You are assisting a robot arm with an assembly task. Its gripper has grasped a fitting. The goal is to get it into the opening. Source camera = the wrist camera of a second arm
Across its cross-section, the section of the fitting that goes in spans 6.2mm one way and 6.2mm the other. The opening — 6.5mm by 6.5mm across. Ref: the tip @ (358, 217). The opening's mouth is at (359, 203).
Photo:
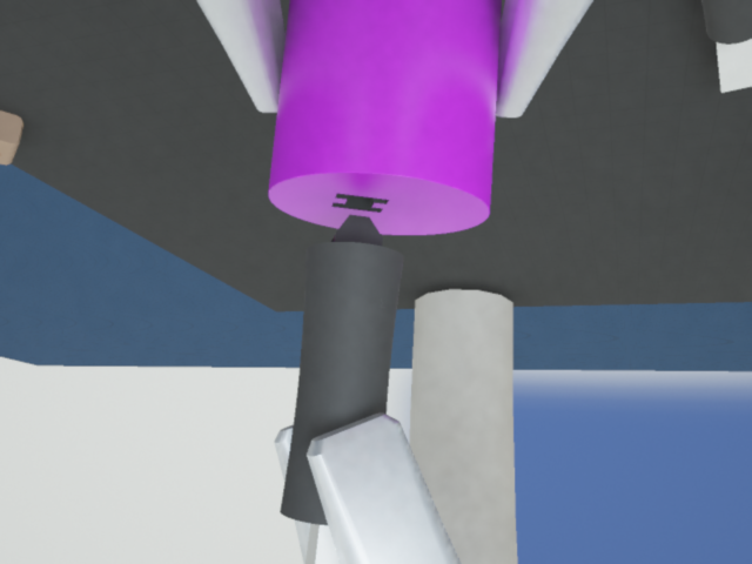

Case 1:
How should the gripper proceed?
It's lined up and straight, so slide it straight in.

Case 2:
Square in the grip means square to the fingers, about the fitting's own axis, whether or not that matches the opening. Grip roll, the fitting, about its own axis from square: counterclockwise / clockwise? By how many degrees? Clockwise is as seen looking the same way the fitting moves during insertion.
Counterclockwise, 10 degrees

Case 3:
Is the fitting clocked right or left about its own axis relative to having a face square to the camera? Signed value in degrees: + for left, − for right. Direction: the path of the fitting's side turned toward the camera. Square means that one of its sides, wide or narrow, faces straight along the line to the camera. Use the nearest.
-7

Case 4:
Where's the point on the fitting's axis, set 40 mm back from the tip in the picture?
(330, 525)

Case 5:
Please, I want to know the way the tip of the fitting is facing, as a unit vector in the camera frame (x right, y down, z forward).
[0.08, -0.98, 0.16]

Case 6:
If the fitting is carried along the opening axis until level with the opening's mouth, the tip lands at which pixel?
(359, 203)
